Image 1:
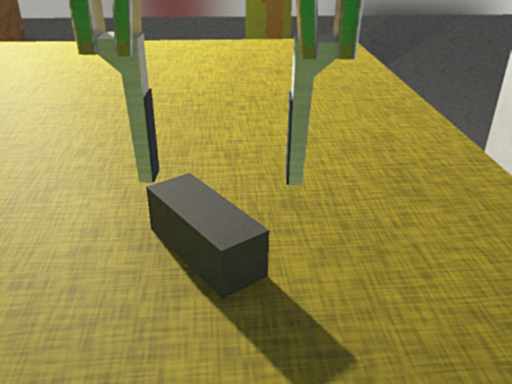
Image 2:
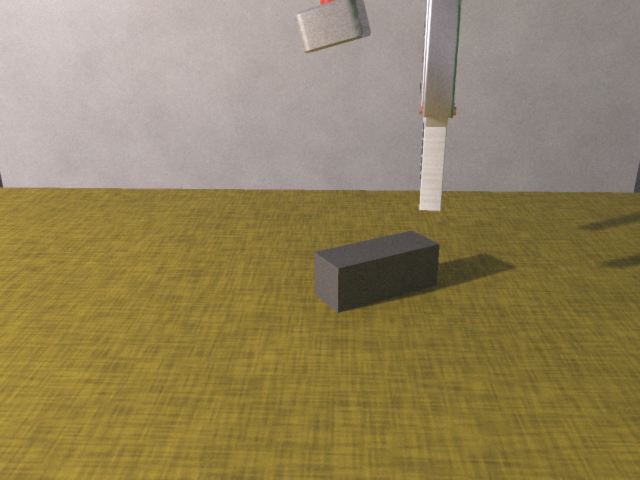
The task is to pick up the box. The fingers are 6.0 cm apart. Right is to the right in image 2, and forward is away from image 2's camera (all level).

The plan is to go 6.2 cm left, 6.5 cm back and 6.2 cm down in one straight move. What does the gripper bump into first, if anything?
The box
